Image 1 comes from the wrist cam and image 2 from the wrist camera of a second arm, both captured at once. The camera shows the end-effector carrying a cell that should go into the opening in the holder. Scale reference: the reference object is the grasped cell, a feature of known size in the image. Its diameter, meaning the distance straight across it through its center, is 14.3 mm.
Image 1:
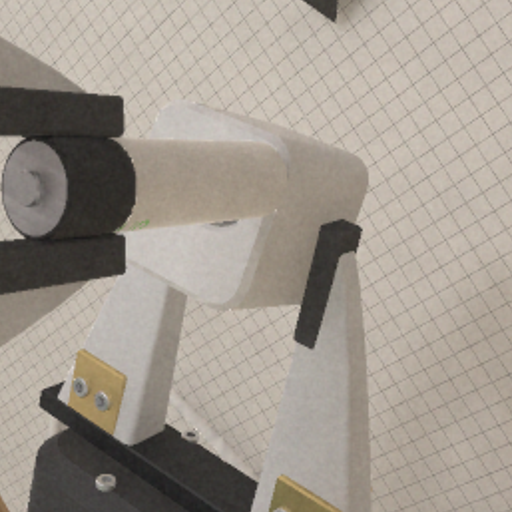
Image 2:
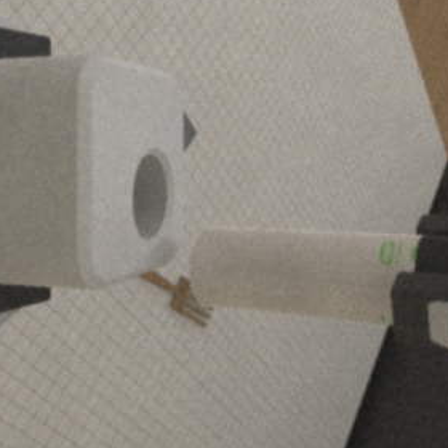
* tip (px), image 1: (256, 179)
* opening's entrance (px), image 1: (219, 188)
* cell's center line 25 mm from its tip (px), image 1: (163, 183)
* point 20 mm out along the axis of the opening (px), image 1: (153, 180)
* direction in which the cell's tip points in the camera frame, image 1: [0.50, 0.00, 0.87]
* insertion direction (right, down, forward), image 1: [0.45, 0.11, 0.88]
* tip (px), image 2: (207, 266)
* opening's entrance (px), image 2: (154, 196)
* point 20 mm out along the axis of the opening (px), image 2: (264, 199)
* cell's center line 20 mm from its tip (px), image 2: (312, 273)
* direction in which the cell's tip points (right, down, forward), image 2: [-0.90, 0.01, 0.43]
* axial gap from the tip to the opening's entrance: 7.7 mm
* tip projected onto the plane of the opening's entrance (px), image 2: (168, 263)
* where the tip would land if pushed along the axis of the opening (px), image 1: (278, 182)
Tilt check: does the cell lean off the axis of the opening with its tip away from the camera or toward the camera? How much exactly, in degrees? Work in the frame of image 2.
6.9 degrees away
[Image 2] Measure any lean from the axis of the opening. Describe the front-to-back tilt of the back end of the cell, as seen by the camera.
Leaning toward the camera
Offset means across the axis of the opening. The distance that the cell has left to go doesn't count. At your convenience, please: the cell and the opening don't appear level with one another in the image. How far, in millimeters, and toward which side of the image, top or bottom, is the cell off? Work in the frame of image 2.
Toward the bottom, 11.9 mm
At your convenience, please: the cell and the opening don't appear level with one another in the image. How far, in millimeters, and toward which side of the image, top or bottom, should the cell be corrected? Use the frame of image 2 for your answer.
Toward the top, 11.9 mm
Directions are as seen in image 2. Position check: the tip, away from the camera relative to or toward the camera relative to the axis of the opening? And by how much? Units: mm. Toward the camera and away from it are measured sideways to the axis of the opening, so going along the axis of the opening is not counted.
7.3 mm away
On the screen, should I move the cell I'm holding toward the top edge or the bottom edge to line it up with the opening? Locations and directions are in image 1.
bottom
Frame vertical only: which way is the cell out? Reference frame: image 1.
Toward the top
